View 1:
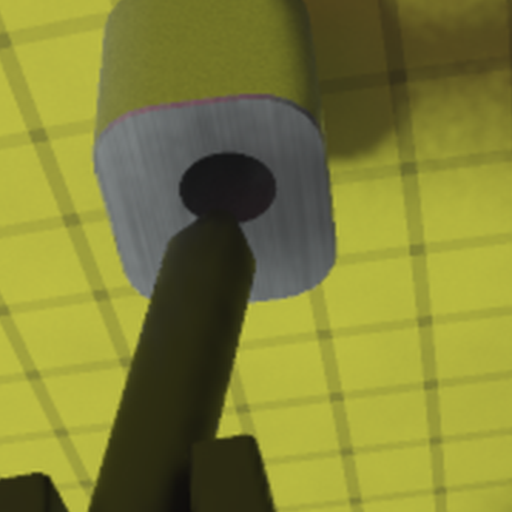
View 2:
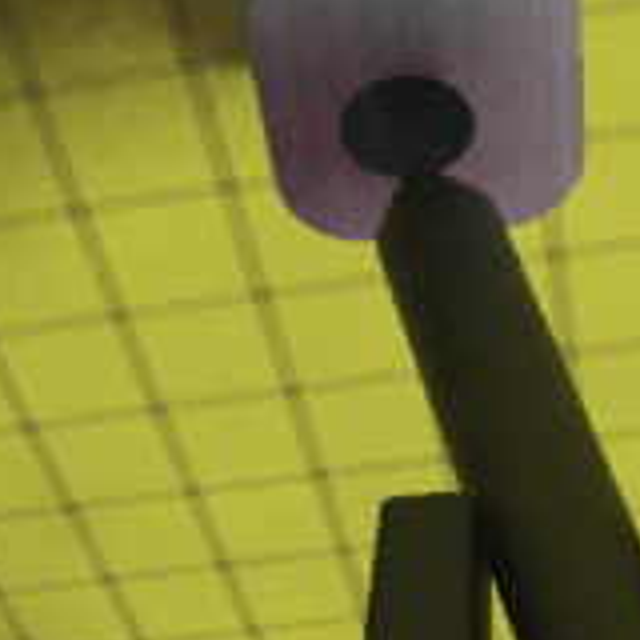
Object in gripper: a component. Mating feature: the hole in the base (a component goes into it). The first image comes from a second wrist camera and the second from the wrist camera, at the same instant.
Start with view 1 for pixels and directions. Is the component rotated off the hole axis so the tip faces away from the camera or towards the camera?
Towards
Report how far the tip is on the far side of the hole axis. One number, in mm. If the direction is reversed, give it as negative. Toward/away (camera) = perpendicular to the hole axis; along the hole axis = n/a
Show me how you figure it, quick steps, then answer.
View 1: tip at [221, 220], hole at [227, 189]
View 2: tip at [419, 185], hole at [407, 128]
Let g be the gap along the axis, d the offset away from view 1's camera, and s the offset to the right in view 1
s ≈ -1.0 mm
In view 1 it looks 4.0 mm out along the axis: 0.66 g + 0.75 d = 4.0
In view 2 it looks 5.5 mm out along the axis: 0.65 g - 0.76 d - 0.04 s = 5.5
Solving: g = 7.2 mm, d = -1.0 mm
=> -1.0
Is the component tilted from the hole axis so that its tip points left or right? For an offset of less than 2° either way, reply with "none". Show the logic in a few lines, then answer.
Tip at [221, 220]
30 mm back along its center line: [171, 404]
If it were straight, that would be at [225, 400]
The difference has a component of 53.7 px left
At about 8.71 px/mm, that's 53.7 / 8.71 = 6.2 mm
Its back end leans asin(6.2 / 30) = 12° that way, so its tip points right
=> Right
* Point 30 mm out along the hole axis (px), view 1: [232, 358]
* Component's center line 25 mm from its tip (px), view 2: [492, 371]
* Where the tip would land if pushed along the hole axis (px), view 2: [417, 136]
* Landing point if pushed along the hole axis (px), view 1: [220, 184]
